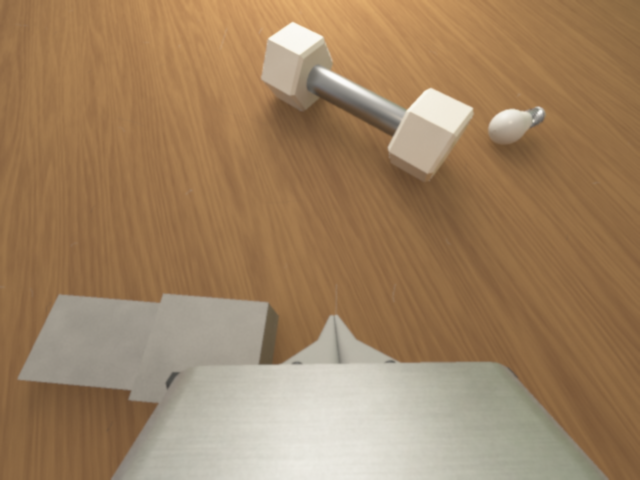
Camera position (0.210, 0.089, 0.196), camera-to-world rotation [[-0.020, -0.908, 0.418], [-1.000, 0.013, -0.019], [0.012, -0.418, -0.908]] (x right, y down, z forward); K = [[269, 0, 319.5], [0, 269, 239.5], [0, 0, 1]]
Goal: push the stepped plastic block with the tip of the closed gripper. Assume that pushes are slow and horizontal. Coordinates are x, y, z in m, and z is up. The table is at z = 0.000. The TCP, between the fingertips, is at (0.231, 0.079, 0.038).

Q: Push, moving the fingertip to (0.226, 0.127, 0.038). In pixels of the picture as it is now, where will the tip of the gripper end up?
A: (247, 333)

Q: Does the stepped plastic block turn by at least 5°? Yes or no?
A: No

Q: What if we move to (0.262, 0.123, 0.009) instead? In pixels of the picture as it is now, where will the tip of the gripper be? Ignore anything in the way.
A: (268, 283)

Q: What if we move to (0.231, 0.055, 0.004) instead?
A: (366, 328)

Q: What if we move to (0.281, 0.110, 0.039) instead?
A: (282, 241)

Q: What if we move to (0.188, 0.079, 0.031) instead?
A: (336, 409)
